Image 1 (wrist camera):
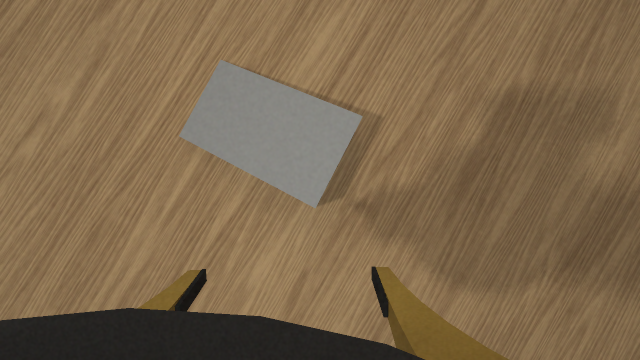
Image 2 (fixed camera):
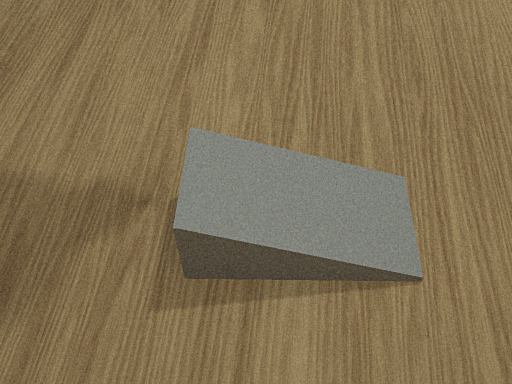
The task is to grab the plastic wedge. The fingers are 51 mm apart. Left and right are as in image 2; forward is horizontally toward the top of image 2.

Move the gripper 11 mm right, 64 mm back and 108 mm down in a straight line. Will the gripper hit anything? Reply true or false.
true
